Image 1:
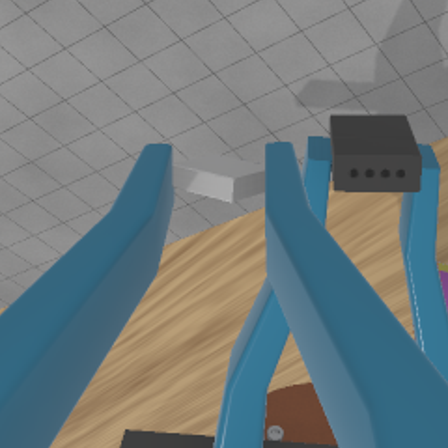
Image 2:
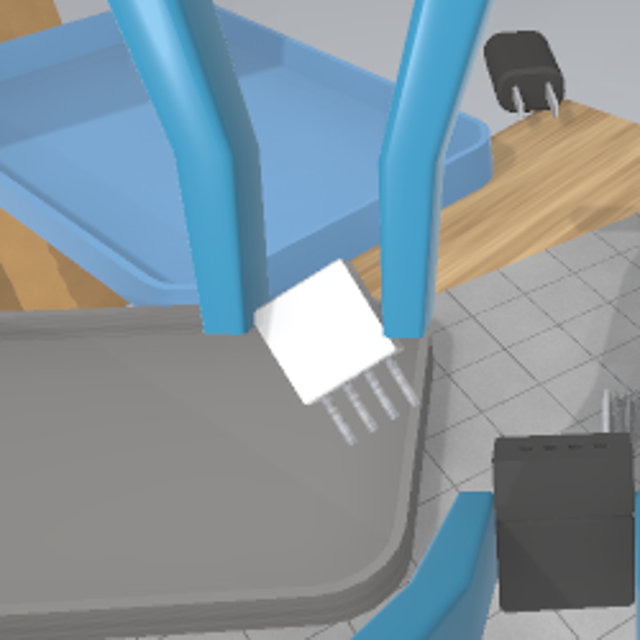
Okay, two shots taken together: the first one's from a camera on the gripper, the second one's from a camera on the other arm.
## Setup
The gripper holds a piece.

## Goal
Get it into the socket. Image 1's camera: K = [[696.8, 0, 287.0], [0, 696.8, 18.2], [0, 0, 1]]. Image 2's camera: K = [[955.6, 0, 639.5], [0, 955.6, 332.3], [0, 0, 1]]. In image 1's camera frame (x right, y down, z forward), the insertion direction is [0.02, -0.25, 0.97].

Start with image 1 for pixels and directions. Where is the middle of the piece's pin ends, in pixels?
[264, 166]
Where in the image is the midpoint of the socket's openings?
[377, 173]
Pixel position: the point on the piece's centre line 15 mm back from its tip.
[224, 176]
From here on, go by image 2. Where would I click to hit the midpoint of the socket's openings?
[563, 446]
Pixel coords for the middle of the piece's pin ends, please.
[385, 424]
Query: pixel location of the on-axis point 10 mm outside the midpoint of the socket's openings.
[560, 379]
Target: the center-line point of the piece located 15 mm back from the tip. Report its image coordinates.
[329, 334]
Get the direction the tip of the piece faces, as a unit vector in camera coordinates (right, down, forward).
[0.52, 0.85, 0.01]
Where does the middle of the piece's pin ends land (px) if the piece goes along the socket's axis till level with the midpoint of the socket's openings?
[386, 445]
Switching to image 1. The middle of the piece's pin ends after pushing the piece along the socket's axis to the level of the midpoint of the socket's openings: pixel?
[265, 159]
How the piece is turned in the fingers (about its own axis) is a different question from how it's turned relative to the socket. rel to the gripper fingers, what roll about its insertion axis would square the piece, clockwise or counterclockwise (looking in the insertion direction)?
counterclockwise
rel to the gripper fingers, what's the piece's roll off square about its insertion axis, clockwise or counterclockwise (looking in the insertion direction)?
clockwise
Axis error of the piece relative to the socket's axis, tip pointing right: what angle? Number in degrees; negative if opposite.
28
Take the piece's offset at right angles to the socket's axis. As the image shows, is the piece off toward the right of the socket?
No
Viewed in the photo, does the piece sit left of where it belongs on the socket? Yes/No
Yes
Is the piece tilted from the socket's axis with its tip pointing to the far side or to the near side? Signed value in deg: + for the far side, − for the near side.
20
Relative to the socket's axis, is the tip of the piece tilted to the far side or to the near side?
far side
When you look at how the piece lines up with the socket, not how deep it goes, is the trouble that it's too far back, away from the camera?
No
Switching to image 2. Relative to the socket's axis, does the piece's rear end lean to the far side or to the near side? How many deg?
20° to the far side
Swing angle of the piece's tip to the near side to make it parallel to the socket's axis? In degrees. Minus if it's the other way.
-20
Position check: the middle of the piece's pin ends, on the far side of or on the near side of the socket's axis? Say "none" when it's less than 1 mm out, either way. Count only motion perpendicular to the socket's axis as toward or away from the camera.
far side
